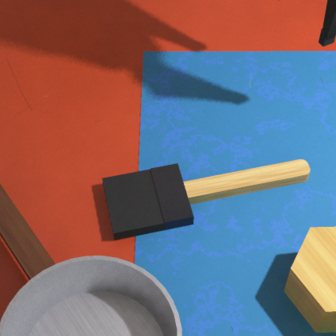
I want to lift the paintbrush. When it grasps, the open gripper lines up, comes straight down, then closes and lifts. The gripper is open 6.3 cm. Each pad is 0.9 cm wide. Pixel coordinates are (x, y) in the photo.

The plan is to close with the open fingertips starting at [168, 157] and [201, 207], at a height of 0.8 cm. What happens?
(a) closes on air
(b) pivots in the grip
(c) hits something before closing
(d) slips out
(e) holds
e
